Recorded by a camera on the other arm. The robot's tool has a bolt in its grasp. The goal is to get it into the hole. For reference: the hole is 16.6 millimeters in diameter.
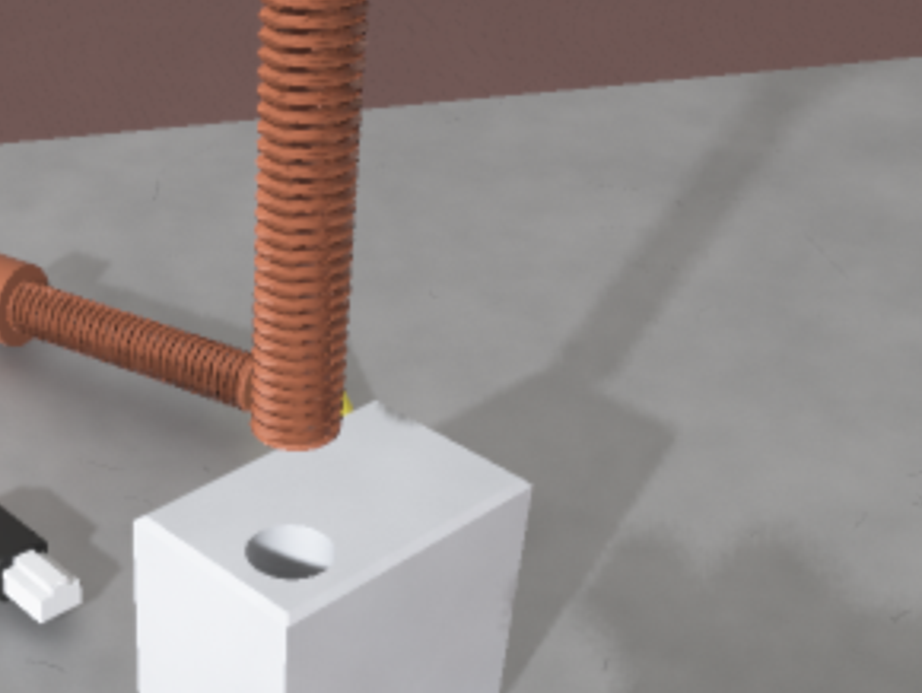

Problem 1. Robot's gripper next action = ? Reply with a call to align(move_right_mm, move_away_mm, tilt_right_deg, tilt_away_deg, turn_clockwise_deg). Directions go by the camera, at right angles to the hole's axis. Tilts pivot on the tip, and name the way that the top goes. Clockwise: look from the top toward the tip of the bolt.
align(0.0, 0.0, 0, 0, 0)

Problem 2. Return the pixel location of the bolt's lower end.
x=295, y=428

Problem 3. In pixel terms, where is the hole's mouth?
x=290, y=551

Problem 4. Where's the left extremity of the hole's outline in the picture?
x=244, y=549

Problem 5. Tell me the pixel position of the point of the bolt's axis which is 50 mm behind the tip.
x=308, y=145

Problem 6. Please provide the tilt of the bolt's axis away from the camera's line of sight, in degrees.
58 deg

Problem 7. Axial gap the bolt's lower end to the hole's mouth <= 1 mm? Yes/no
no

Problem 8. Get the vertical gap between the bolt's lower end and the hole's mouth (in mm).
26 mm

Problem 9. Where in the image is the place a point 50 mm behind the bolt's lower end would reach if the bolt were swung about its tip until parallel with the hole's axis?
x=308, y=145

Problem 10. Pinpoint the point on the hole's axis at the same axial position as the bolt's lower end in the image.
x=295, y=428

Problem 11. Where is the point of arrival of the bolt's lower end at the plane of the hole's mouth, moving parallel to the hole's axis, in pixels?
x=290, y=551
